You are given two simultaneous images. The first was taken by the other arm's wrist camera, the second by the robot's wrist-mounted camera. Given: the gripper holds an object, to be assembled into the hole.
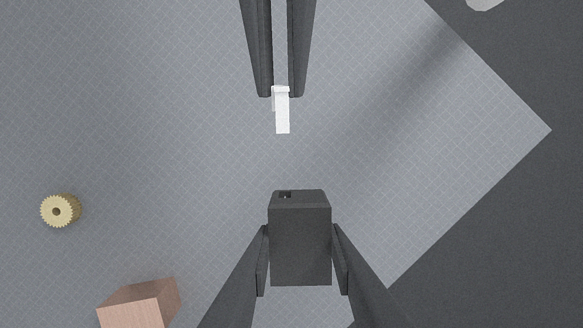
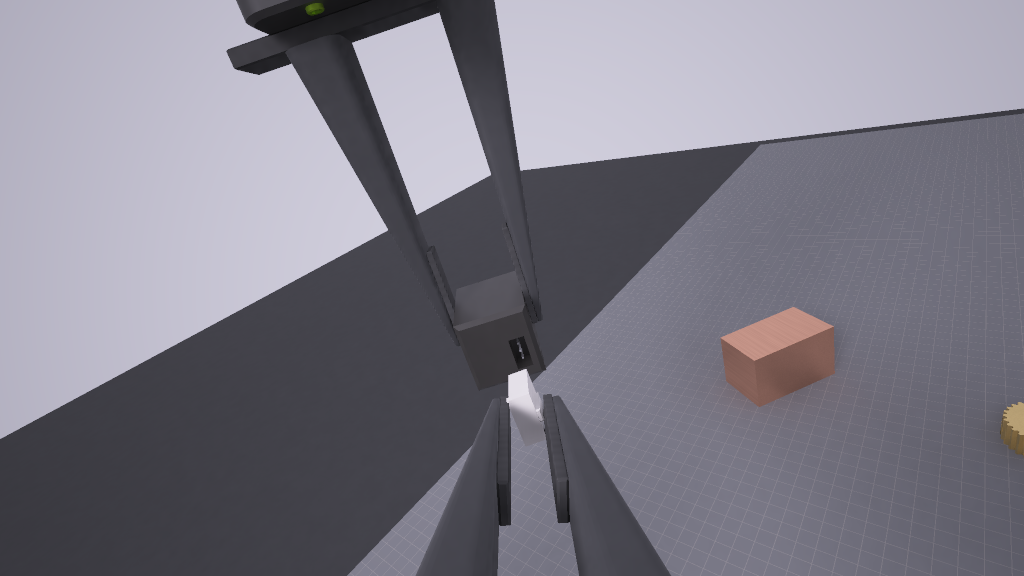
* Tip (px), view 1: [282, 131]
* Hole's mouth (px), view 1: [284, 194]
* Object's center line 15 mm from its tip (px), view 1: [281, 95]
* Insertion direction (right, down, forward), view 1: [0.02, 0.99, 0.14]
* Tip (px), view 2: [524, 389]
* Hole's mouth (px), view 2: [520, 352]
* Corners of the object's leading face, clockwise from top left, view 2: [508, 374], [526, 368], [540, 404], [523, 410]
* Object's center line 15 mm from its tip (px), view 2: [526, 413]
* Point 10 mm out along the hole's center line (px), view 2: [523, 367]
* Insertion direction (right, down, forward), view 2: [-0.07, -0.38, 0.92]
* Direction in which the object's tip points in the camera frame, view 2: [-0.01, -0.21, 0.98]
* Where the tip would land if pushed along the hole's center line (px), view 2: [517, 341]
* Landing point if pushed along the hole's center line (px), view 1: [284, 197]
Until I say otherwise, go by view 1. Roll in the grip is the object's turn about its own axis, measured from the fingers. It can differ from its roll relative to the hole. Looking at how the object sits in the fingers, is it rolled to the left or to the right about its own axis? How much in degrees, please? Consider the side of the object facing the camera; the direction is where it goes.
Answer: Right, 18°
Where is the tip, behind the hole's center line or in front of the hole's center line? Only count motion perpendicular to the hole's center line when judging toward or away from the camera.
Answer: In front
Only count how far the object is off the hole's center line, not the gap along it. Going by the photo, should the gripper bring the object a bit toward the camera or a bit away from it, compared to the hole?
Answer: A bit away from the camera, 5 mm.
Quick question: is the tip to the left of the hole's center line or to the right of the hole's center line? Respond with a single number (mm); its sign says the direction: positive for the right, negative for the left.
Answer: 0
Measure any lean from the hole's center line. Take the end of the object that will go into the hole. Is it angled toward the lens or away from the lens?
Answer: Away from the lens
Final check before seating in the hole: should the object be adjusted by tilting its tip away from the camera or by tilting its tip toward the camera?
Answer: It should be adjusted by tilting its tip 11° toward the camera.
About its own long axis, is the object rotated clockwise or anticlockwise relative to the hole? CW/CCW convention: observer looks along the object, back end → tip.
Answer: Anticlockwise
